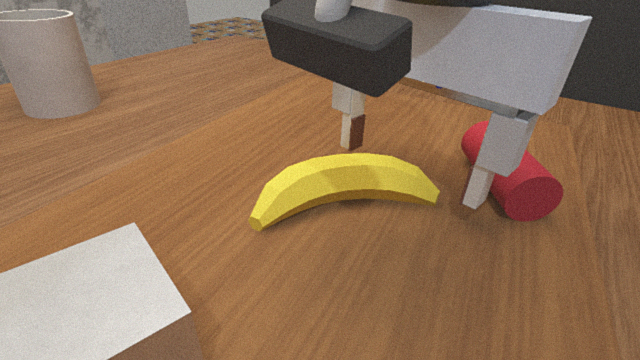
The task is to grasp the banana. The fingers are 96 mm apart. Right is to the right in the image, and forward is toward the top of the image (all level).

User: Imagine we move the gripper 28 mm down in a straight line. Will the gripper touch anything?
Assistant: Yes
